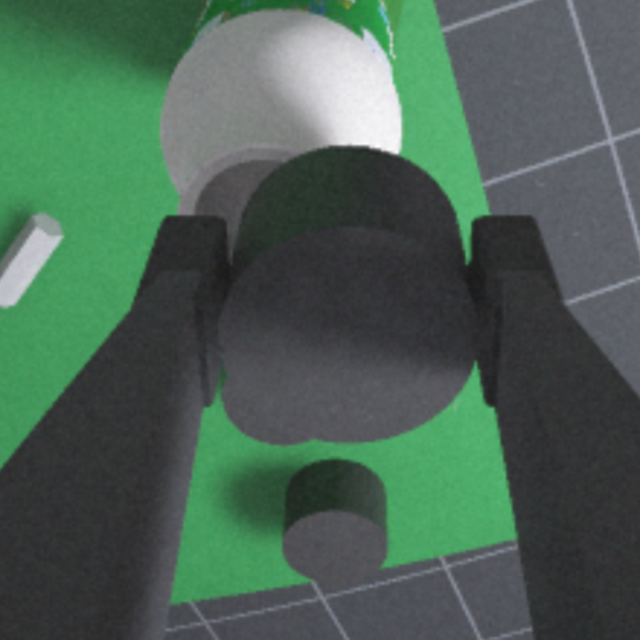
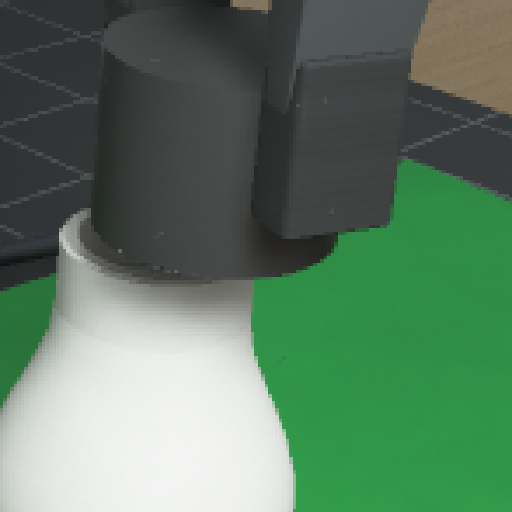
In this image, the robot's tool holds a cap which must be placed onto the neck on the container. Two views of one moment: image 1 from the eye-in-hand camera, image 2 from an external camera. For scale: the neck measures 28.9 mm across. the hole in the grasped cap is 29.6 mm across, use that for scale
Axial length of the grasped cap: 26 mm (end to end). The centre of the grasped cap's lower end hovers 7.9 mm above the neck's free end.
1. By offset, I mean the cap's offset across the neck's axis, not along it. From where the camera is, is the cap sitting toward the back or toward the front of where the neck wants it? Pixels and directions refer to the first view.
front

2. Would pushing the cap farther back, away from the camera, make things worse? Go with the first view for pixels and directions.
No

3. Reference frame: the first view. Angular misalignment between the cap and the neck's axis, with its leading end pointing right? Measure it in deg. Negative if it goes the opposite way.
0.0
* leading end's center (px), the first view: (349, 247)
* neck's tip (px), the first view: (265, 227)
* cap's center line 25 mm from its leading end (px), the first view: (349, 336)
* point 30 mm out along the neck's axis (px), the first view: (249, 328)
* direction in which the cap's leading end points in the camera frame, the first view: [0.00, -0.34, 0.94]
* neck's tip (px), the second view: (159, 237)
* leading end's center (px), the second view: (213, 225)
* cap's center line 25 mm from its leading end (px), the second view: (229, 56)
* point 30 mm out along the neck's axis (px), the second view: (176, 44)
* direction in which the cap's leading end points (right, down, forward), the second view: [-0.07, 0.95, 0.31]
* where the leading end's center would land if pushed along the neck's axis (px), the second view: (208, 276)
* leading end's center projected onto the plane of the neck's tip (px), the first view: (349, 223)
